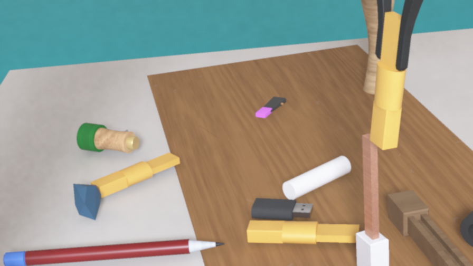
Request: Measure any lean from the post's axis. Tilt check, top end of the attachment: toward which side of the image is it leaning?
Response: Right
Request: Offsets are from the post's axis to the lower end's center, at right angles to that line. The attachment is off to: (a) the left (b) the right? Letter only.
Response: b
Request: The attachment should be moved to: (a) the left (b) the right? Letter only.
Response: a
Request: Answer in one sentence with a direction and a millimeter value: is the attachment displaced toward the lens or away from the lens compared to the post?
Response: It is displaced 11 mm toward the lens.
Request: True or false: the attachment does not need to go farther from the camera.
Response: False
